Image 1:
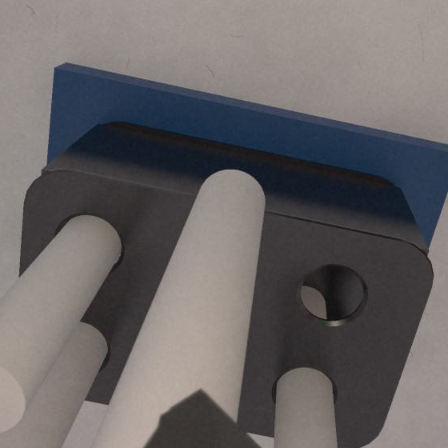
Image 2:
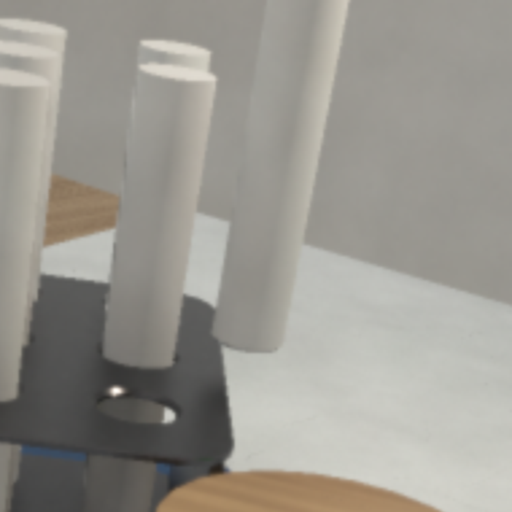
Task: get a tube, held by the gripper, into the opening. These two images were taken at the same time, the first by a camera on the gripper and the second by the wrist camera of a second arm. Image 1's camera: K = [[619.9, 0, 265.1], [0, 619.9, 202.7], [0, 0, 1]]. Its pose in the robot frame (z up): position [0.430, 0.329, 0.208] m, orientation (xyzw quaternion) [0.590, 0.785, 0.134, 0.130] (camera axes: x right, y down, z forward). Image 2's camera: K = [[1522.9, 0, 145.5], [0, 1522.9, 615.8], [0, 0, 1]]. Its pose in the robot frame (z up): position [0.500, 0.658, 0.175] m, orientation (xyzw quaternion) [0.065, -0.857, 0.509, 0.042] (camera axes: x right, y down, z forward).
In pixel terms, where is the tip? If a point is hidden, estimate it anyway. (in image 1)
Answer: [232, 199]
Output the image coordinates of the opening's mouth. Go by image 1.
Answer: [332, 295]
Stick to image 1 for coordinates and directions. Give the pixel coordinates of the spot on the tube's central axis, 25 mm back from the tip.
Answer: [220, 243]
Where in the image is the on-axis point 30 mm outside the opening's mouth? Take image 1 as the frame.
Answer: [339, 363]
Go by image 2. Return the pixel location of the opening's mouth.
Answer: [136, 405]
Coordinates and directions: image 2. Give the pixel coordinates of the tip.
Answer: [246, 342]
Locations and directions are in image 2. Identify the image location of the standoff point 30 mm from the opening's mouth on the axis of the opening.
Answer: [157, 263]
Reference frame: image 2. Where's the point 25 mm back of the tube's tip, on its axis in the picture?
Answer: [266, 231]
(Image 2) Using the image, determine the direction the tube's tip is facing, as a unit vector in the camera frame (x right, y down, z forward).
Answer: [-0.14, 0.87, 0.48]
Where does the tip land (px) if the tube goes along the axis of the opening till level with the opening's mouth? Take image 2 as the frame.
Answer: [241, 369]
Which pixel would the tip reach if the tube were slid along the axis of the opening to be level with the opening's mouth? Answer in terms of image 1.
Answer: [234, 190]
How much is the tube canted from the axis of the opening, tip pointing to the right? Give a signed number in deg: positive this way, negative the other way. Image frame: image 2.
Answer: 0
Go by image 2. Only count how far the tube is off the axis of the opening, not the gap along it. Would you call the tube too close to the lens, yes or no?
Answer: No
